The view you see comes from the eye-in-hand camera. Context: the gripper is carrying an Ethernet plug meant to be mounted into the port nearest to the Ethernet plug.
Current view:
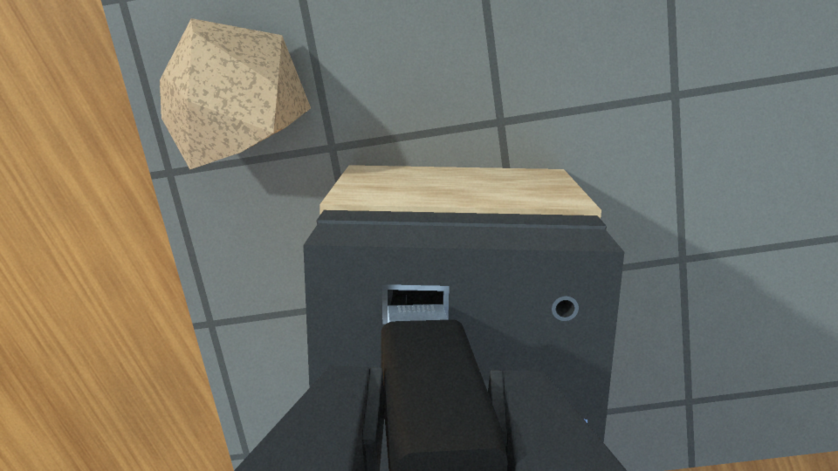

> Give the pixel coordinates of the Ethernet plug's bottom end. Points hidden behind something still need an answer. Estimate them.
[415, 318]
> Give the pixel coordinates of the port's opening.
[415, 305]
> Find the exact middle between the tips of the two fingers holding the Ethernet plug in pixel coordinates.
[435, 388]
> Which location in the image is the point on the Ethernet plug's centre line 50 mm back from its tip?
[446, 464]
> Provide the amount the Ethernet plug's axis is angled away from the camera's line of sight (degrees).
24 deg
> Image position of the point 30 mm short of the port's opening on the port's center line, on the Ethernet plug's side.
[408, 373]
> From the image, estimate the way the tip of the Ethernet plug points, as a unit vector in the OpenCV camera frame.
[-0.10, -0.29, 0.95]
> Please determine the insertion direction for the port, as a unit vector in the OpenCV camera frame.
[0.02, -0.30, 0.95]
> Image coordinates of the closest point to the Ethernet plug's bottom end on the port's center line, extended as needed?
[415, 308]
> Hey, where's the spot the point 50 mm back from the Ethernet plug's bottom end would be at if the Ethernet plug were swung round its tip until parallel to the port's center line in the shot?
[400, 465]
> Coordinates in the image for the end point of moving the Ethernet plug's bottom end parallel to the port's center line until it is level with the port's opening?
[415, 315]
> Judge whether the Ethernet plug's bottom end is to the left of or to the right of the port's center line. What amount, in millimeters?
0 mm
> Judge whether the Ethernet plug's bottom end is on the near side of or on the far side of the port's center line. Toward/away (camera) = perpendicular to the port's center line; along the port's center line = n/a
far side
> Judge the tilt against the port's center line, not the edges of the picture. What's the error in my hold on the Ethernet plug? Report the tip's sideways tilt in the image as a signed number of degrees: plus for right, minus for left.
-7°
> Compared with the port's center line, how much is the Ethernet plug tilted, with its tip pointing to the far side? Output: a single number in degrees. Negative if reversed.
1
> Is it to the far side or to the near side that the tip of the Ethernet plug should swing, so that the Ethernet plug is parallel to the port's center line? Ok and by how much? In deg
near side, 1 deg
